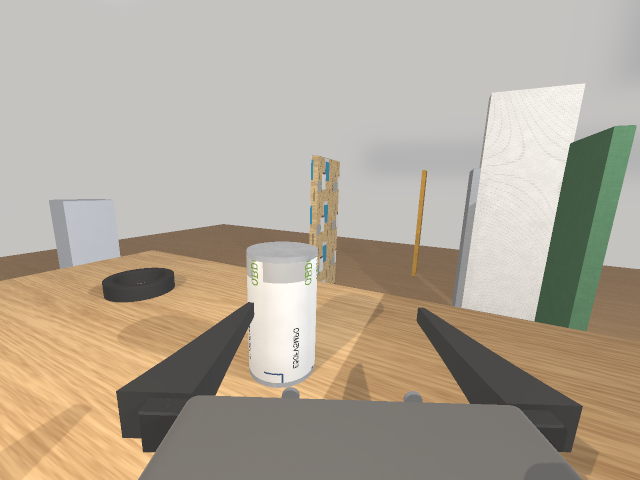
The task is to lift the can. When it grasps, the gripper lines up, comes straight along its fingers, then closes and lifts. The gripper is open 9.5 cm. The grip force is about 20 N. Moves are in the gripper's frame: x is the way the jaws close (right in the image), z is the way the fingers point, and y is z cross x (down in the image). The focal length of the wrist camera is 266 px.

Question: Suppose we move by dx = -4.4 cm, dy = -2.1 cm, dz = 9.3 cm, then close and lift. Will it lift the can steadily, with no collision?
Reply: No.
